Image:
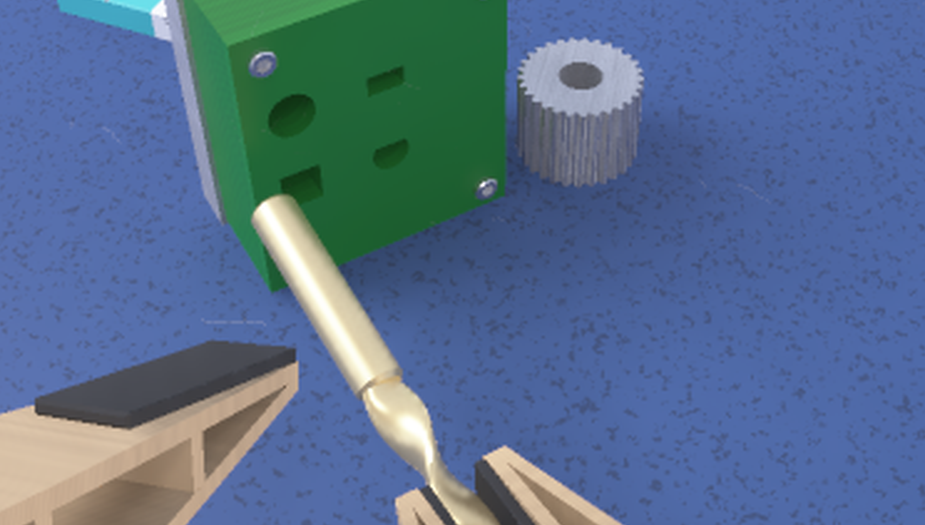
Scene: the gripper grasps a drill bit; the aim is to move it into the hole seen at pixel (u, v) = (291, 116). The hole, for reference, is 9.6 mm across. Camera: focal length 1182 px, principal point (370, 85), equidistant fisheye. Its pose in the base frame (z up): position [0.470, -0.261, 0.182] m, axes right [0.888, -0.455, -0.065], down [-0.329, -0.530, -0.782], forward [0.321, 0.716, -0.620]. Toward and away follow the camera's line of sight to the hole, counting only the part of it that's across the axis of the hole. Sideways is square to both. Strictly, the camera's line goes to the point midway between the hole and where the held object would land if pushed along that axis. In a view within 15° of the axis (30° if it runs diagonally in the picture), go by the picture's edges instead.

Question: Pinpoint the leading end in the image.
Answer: (271, 208)

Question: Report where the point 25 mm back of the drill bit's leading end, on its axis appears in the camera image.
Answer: (337, 317)

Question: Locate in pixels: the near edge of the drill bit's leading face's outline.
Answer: (265, 200)

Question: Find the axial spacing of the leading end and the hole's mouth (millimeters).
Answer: 11.2

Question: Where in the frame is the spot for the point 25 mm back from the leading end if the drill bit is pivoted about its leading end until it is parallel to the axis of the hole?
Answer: (331, 299)

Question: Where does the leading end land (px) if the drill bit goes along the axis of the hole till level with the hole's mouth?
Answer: (247, 171)

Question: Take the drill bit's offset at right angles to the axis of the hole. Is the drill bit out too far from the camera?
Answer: Yes

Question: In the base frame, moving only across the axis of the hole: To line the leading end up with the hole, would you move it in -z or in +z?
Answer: +z

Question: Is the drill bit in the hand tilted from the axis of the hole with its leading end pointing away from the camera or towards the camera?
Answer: Towards

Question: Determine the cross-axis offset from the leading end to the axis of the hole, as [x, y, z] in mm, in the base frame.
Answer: [10.2, 0.0, 9.1]

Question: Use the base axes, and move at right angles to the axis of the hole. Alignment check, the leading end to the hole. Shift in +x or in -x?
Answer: +x

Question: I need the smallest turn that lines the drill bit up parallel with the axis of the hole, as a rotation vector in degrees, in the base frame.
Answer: [-13, 0, -2]
